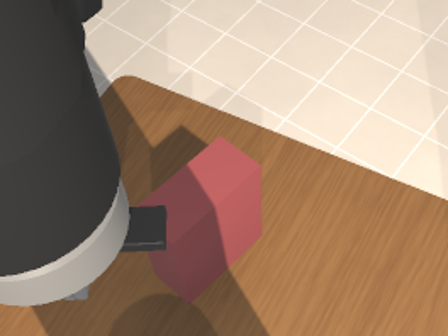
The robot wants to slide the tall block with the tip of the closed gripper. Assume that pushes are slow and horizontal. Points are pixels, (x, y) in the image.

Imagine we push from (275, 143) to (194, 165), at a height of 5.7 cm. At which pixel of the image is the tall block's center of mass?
(203, 224)

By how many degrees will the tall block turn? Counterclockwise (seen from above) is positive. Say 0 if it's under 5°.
33
